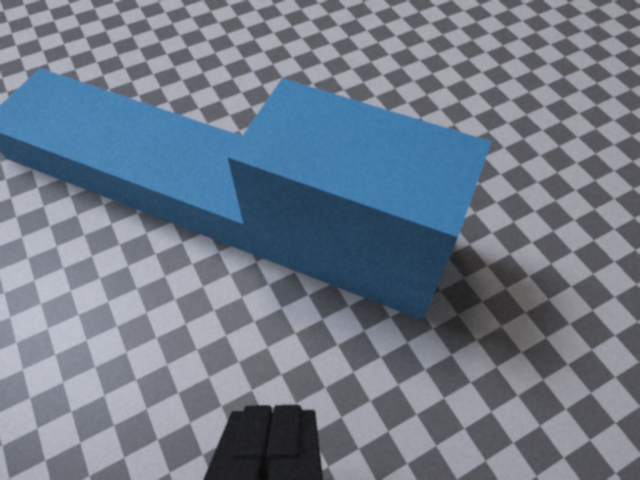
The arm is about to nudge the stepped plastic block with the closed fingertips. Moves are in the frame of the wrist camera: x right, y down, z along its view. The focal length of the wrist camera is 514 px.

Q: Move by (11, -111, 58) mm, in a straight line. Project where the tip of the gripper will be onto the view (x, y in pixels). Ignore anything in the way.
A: (322, 46)

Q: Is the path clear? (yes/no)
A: no

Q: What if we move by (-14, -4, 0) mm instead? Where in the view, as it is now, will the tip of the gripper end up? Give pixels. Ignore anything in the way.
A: (211, 435)

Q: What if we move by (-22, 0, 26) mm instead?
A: (202, 412)

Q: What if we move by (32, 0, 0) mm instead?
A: (420, 452)
